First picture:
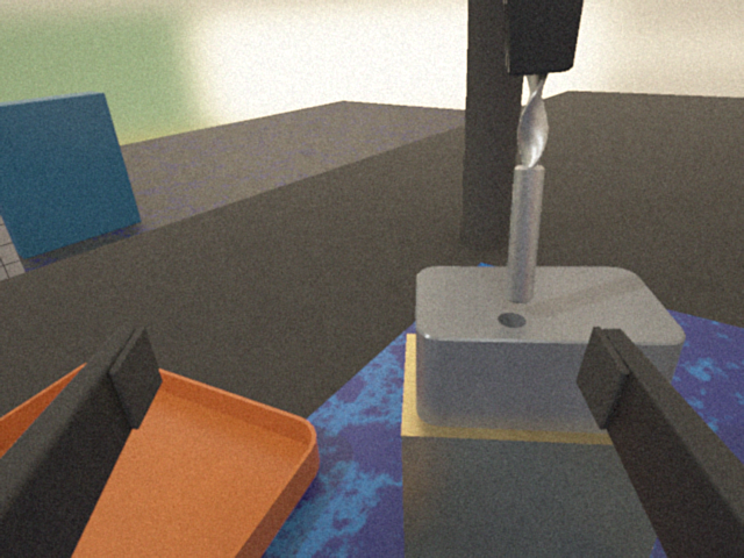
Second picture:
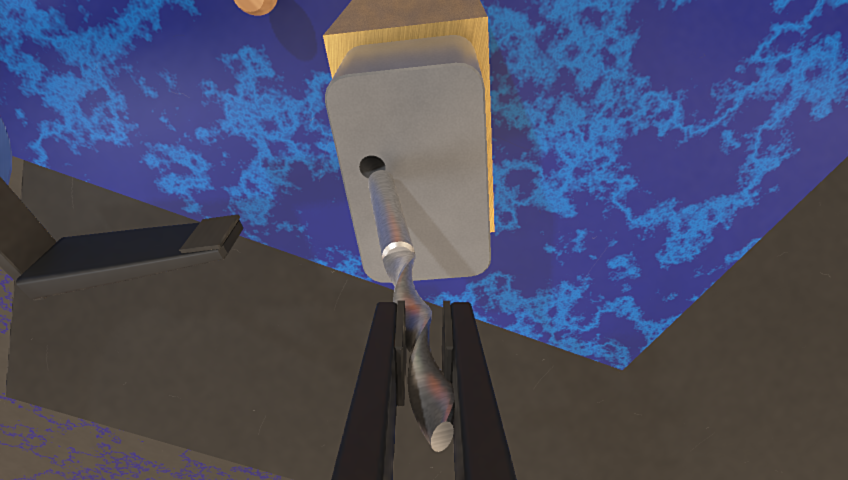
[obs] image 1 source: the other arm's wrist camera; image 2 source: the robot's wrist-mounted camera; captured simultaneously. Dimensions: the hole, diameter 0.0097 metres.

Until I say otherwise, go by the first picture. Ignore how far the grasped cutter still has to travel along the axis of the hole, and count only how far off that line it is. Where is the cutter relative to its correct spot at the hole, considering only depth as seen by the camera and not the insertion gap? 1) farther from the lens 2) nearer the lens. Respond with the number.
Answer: 1
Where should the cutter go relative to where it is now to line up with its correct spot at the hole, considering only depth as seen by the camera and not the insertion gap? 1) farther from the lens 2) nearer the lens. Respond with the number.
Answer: 2
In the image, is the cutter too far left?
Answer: No
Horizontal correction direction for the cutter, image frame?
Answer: left
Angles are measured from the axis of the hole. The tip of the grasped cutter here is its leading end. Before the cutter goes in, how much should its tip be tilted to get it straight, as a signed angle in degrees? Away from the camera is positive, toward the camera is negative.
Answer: +11°
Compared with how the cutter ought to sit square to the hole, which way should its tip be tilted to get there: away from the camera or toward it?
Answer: Away from the camera
